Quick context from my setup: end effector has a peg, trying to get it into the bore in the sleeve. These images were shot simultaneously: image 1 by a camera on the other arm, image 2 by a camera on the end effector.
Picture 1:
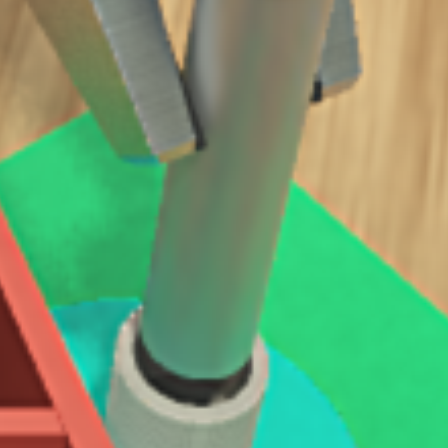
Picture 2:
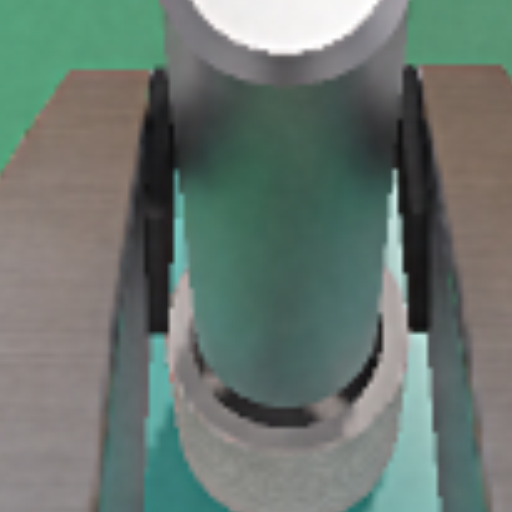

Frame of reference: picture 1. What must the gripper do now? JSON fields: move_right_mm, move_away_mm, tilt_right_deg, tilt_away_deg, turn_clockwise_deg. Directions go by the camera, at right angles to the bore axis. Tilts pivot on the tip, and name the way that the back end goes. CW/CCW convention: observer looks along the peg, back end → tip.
{"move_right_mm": 0.0, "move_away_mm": -0.1, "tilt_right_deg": 0, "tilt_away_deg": 0, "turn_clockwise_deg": 0}
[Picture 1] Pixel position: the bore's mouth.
(192, 355)
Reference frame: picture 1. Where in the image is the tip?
(195, 338)
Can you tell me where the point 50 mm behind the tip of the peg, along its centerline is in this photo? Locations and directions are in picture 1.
(247, 77)
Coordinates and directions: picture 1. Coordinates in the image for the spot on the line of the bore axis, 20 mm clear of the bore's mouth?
(211, 260)
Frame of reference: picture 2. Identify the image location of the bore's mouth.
(287, 332)
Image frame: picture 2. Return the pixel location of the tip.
(286, 320)
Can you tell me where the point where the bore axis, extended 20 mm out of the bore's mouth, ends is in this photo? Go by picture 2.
(285, 258)
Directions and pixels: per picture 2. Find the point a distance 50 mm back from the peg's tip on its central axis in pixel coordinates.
(285, 98)
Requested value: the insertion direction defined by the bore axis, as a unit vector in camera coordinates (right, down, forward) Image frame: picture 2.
[0.00, 0.44, 0.90]
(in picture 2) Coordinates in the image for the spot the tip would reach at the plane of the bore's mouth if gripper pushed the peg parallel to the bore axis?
(286, 333)
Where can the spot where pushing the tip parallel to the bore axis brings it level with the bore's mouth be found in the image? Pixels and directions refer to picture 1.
(192, 354)
